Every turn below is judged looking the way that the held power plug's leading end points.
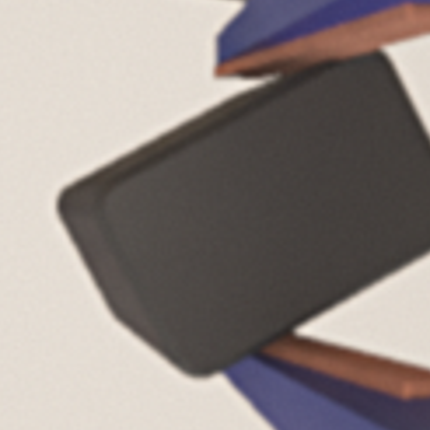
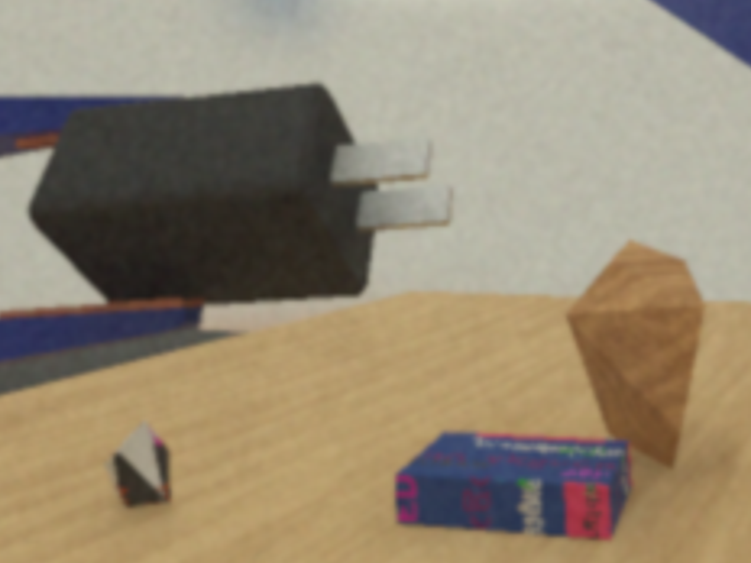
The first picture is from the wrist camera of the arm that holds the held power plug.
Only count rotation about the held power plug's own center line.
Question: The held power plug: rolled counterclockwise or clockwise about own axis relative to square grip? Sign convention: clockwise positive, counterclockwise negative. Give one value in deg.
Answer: -28.3

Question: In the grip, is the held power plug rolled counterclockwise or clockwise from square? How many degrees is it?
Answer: 28.3° counterclockwise
